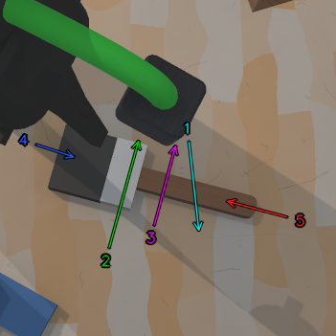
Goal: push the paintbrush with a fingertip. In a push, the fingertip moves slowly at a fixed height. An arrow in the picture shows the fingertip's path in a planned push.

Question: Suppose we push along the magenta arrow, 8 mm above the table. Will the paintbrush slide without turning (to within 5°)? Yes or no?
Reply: No
